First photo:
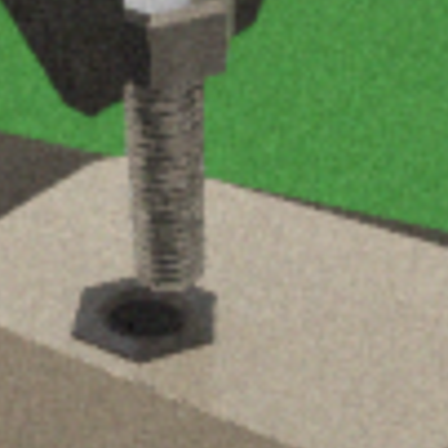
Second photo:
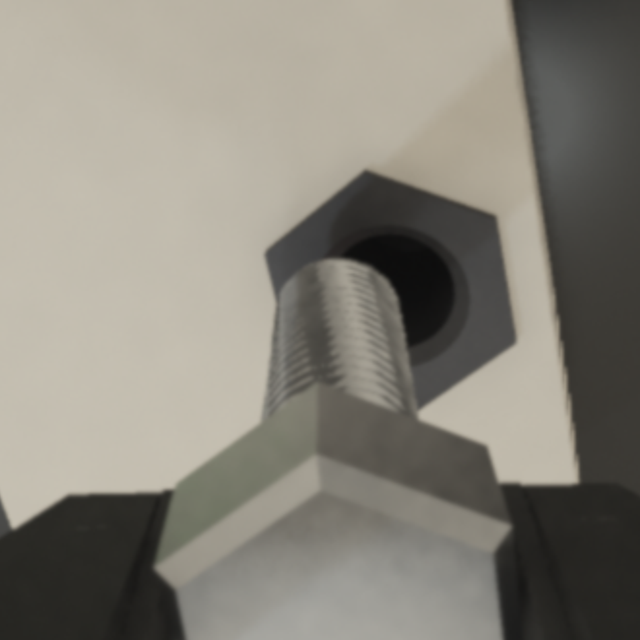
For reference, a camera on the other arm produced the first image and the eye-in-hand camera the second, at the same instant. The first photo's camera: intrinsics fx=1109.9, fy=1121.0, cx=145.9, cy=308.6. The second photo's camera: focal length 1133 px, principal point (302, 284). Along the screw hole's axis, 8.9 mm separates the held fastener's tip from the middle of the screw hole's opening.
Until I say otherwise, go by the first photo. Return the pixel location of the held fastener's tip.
(169, 269)

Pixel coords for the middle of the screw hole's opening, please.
(145, 312)

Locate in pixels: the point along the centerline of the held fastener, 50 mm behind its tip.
(162, 66)

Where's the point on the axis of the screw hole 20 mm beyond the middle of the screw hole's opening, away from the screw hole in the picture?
(144, 232)

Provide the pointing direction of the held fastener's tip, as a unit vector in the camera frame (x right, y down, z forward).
[0.04, 0.74, 0.67]

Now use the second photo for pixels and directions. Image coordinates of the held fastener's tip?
(336, 315)

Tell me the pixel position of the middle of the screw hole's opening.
(390, 299)

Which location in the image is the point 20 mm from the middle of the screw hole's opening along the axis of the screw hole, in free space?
(376, 370)

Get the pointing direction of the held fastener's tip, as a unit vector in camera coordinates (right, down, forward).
[0.02, -0.32, 0.95]

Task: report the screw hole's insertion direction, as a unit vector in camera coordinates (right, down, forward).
[0.15, -0.41, 0.90]

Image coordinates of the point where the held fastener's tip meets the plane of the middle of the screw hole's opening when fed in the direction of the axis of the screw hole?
(345, 287)

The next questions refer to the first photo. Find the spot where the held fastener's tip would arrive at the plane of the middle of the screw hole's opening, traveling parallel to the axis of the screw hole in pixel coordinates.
(169, 304)

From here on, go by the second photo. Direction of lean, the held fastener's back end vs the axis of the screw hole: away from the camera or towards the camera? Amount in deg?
Towards, 7 degrees

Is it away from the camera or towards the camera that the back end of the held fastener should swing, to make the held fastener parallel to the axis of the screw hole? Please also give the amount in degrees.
Away, 7 degrees

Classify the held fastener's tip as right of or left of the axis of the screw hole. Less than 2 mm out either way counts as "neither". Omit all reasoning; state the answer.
Left

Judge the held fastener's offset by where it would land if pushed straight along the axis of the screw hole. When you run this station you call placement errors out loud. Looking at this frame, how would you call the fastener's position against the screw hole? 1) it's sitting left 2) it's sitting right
1

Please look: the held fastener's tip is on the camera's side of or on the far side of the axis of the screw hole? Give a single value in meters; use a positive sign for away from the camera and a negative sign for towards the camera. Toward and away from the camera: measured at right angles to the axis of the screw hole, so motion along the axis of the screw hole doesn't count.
-0.0001

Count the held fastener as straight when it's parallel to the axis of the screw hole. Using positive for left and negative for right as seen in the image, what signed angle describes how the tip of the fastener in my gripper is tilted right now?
6°

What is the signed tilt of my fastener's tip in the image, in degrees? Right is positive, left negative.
-6°
